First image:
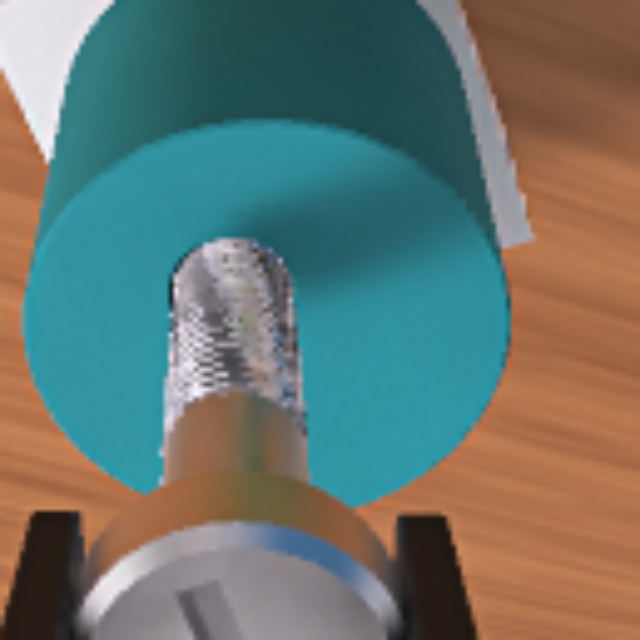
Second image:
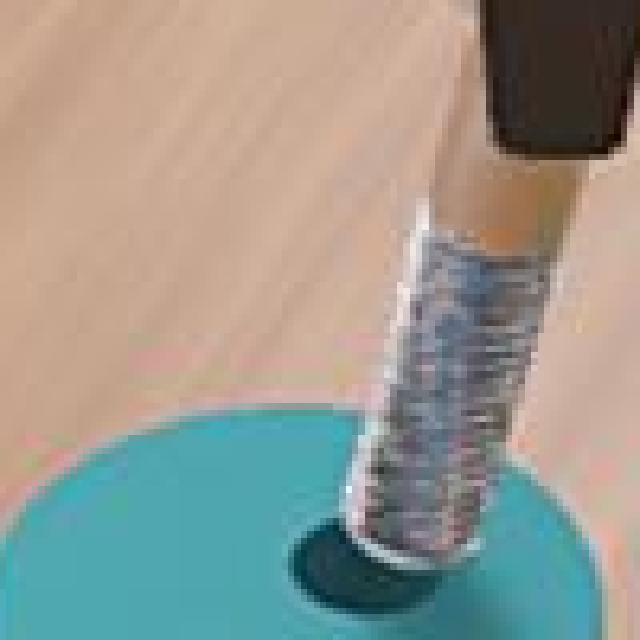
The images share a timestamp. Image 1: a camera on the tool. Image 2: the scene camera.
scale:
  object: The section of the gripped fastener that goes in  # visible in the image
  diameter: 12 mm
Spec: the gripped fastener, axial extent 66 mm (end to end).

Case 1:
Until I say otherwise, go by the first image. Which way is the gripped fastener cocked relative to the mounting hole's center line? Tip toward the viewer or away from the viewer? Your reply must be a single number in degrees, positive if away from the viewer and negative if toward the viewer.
11
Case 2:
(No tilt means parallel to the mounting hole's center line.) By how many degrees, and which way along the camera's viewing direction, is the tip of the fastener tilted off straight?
11° away from the camera
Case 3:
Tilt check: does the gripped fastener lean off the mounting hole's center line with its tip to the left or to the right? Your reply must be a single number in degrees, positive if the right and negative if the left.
-1
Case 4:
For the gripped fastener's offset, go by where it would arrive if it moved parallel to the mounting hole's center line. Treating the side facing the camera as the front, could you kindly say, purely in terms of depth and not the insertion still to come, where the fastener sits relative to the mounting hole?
In front of it
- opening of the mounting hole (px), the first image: (232, 292)
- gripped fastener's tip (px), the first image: (233, 290)
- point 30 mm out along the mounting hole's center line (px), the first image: (230, 481)
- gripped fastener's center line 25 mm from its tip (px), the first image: (234, 404)
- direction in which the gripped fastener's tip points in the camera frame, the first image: [-0.06, -0.36, 0.93]
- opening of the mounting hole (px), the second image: (368, 564)
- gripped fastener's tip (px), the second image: (410, 524)
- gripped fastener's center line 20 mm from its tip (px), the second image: (460, 345)
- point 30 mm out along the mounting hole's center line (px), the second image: (372, 286)
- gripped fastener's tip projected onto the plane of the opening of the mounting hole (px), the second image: (409, 566)
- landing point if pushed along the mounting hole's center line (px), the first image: (233, 264)
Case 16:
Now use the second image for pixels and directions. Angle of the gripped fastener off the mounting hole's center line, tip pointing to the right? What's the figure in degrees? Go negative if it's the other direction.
-11
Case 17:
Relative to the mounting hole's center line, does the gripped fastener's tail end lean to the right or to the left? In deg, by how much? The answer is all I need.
11° right
